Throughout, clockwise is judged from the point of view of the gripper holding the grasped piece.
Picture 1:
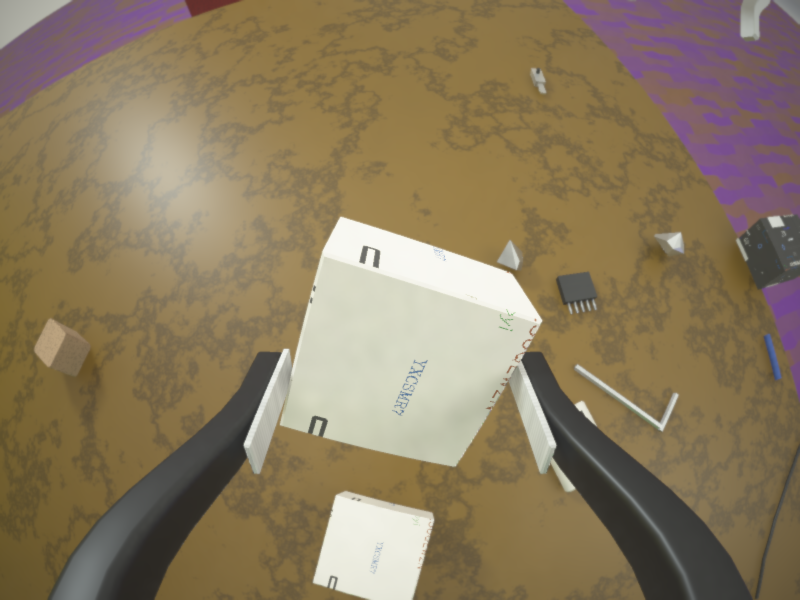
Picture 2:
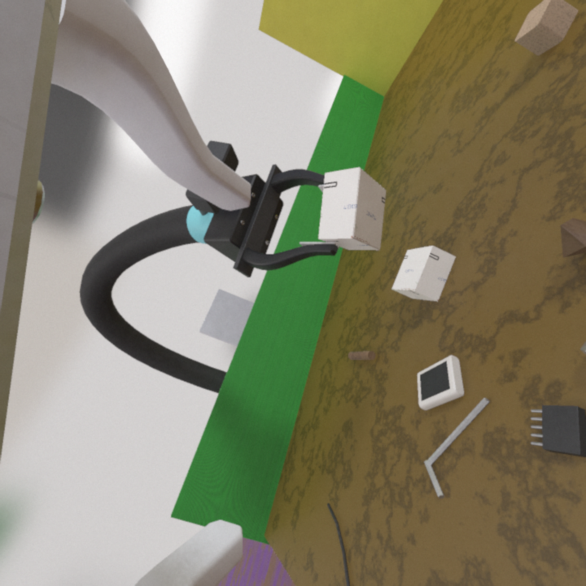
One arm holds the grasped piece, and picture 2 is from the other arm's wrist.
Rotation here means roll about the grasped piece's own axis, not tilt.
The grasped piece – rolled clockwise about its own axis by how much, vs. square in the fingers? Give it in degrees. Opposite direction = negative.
+19

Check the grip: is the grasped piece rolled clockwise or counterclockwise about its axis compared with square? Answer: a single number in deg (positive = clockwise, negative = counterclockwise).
+19
